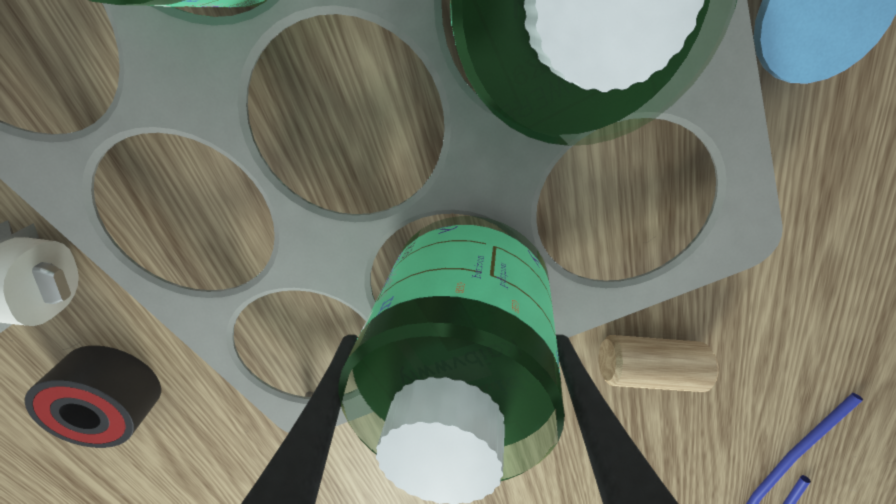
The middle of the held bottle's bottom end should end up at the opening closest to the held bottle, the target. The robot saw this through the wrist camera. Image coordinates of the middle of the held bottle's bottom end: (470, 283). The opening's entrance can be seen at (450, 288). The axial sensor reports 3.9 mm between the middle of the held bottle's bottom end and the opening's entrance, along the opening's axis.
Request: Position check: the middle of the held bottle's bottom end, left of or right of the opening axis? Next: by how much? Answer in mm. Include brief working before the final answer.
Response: Leading end at (470, 283), opening at (450, 288)
Gap along the axis ≈ 3.9 mm
Pushed straight in, it lands at (470, 277)
Its miss has a component of 20.5 px right
Scale that way ≈ 2.69 px/mm
Offset = 20.5 / 2.69 = 7.6 mm
Final answer: right, 7.6 mm
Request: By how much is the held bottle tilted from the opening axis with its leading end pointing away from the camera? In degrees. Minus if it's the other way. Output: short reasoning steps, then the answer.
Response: If it were straight, the held bottle would be seen about 34° from end-on
It's seen about 34° from end-on
Its tail end leans 34 - 34 = 0°
Final answer: 0
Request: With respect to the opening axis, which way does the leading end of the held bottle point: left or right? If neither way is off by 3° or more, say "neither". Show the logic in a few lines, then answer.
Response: Leading end at (470, 283)
50 mm back along its center line: (451, 389)
If it were straight, that would be at (479, 392)
The difference has a component of 27.9 px left
At about 3.88 px/mm, that's 27.9 / 3.88 = 7.2 mm
Its tail end leans asin(7.2 / 50) = 8° that way, so its leading end points right
Final answer: right
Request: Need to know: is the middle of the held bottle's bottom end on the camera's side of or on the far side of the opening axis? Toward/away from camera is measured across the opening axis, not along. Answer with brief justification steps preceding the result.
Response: Leading end at (470, 283), opening at (450, 288)
Gap along the axis ≈ 3.9 mm
Pushed straight in, it lands at (470, 277)
Its miss has a component of 9.5 px towards the camera
Scale that way ≈ 2.23 px/mm
Offset = 9.5 / 2.23 = 4.3 mm
Final answer: camera's side
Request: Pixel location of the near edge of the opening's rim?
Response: (445, 215)
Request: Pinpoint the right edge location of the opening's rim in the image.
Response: (530, 284)
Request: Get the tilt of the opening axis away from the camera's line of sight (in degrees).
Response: 35°
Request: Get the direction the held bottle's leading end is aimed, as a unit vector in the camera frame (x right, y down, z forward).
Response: [0.14, -0.48, 0.86]
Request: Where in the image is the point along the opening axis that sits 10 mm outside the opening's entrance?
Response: (450, 304)
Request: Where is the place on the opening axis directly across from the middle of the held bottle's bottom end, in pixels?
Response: (450, 294)
